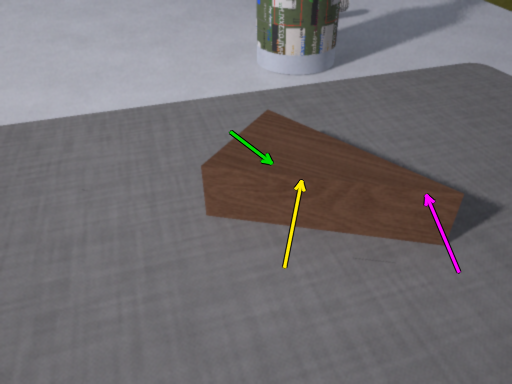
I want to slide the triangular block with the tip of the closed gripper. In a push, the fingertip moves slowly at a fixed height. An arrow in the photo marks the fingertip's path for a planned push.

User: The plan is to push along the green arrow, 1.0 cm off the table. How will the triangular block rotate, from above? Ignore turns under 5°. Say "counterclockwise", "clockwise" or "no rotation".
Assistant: no rotation

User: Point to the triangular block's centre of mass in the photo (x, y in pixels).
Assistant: [300, 176]
